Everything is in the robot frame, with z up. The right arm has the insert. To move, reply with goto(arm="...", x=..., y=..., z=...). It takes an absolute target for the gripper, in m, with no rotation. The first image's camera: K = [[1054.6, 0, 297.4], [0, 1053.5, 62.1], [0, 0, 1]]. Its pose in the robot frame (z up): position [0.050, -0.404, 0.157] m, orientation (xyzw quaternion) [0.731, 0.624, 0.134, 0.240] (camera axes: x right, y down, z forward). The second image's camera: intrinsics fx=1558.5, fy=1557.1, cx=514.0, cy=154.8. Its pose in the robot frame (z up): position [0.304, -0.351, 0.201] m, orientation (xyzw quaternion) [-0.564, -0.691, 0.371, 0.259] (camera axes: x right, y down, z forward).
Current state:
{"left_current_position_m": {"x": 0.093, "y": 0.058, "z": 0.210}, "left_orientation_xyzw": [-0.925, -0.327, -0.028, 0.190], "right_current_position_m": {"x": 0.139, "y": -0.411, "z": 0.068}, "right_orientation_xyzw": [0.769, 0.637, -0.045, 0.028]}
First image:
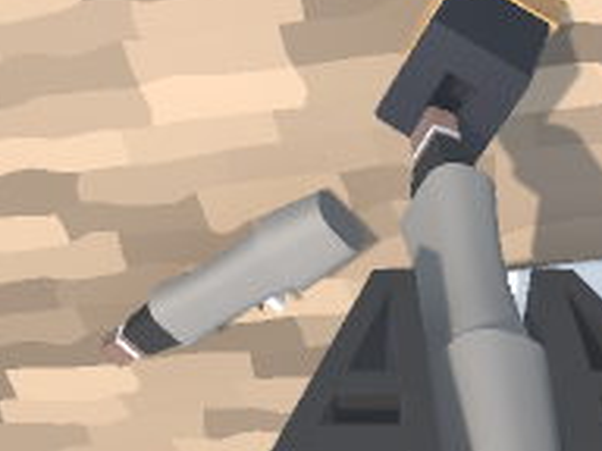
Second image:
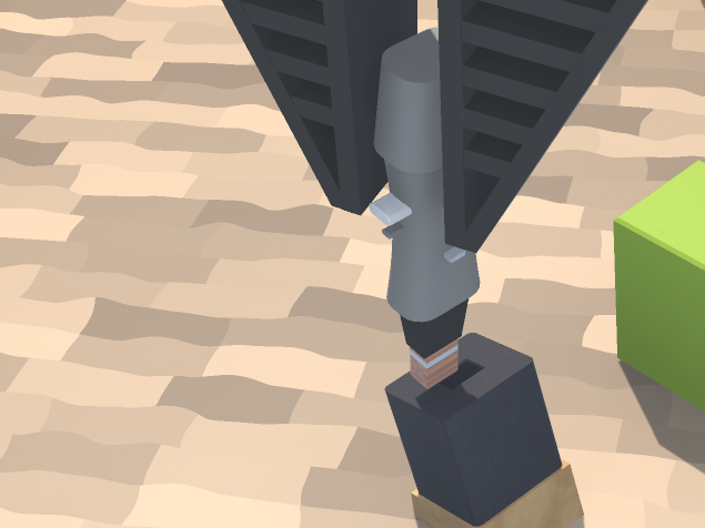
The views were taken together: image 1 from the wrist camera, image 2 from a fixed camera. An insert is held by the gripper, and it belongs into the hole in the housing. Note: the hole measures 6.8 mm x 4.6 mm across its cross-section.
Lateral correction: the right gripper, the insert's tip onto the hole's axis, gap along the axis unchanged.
goto(arm="right", x=0.136, y=-0.409, z=0.068)
